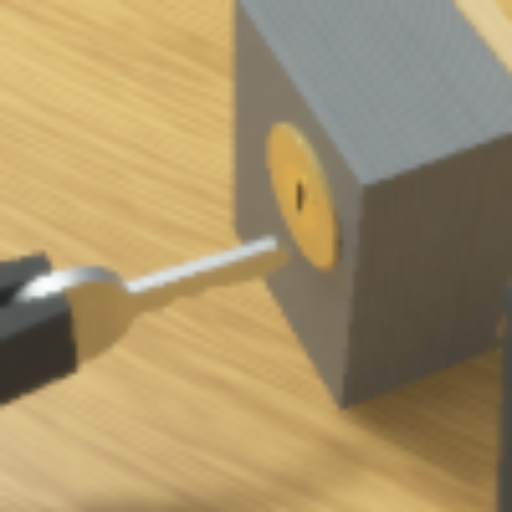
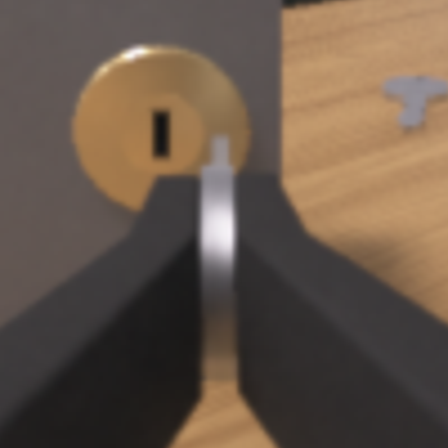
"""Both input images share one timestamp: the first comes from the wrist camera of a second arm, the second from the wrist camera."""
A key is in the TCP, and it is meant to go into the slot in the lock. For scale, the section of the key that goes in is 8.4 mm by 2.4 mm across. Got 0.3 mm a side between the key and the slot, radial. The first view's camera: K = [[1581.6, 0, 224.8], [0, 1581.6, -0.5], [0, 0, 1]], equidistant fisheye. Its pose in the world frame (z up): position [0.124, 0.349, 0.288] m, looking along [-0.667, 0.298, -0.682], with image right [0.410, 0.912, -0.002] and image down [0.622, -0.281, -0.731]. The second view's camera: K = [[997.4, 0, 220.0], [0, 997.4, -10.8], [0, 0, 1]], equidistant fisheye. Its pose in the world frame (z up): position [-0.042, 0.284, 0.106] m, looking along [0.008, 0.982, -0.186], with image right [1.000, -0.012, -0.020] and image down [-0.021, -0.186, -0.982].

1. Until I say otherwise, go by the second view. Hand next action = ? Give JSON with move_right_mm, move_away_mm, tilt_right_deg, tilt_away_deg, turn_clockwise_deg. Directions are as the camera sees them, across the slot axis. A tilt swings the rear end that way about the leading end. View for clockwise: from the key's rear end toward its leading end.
{"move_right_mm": -10.0, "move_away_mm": -0.5, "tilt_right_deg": 1, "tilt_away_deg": 2, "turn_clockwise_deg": 0}
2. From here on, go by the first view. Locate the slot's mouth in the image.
[300, 198]
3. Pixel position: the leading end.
[287, 251]
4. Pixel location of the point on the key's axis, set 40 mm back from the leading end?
[89, 313]
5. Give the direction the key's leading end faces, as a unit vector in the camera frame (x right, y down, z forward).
[0.92, -0.25, 0.31]
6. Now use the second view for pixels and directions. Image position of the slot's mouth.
[161, 134]
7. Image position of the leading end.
[221, 155]
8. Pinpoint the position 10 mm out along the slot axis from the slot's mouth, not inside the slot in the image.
[158, 155]
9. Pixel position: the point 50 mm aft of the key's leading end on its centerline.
[218, 293]
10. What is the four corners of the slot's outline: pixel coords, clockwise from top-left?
[151, 109], [169, 108], [171, 159], [153, 159]
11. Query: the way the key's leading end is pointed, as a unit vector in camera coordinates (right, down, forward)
[0.01, -0.15, 0.99]
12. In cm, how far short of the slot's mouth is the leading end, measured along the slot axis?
0.75 cm
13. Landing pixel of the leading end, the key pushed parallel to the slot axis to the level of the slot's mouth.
[220, 140]
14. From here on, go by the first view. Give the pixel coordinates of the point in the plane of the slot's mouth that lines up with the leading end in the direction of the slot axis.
[322, 238]
